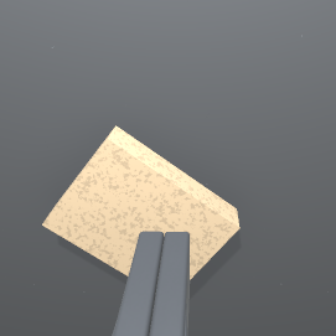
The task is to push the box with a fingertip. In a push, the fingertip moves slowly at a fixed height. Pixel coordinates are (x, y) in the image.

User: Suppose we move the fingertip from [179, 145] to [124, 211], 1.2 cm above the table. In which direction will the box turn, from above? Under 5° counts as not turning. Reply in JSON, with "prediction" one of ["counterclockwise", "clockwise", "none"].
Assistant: {"prediction": "counterclockwise"}
